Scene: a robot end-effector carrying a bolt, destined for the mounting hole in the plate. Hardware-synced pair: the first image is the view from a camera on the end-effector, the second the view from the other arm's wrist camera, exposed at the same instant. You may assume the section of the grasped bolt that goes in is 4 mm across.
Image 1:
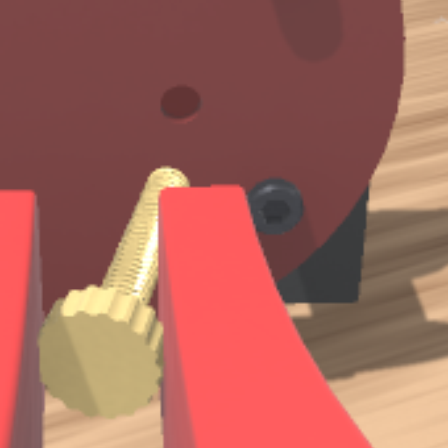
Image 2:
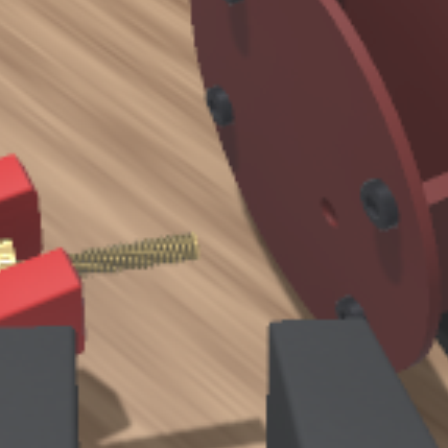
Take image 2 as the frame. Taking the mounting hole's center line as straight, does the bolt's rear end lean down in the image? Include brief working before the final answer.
Tip at [196, 245]
10 mm back along its center line: [121, 257]
If it were straight, that would be at [127, 273]
The difference has a component of 17.3 px up in the image
At about 7.82 px/mm, that's 17.3 / 7.82 = 2.2 mm
Its rear end leans asin(2.2 / 10) = 13° that way, so its tip points down in the image
So: no
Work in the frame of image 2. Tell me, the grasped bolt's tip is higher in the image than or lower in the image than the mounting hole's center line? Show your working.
Tip at [196, 245], mounting hole at [329, 212]
Gap along the axis ≈ 18.7 mm
Pushed straight in, it lands at [321, 194]
Its miss has a component of 19.3 px up in the image
Scale that way ≈ 7.62 px/mm
Offset = 19.3 / 7.62 = 2.5 mm
So: higher
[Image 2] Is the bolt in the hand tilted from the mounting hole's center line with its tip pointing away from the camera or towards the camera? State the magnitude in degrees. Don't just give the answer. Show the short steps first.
If it were straight, the bolt would be seen about 75° from end-on
It's seen about 82° from end-on
Its rear end leans 82 - 75 = 7° away from the camera, so its tip points towards the camera
So: towards, 7°
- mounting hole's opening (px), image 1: [180, 104]
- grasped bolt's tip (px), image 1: [168, 185]
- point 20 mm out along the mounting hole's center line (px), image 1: [195, 202]
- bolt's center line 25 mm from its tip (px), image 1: [103, 349]
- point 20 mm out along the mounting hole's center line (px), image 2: [195, 267]
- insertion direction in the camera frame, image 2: [0.92, -0.33, 0.23]
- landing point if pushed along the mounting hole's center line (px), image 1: [158, 96]
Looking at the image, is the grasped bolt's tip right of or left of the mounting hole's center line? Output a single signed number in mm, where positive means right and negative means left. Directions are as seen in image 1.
-2.2
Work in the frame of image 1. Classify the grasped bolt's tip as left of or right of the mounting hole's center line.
left
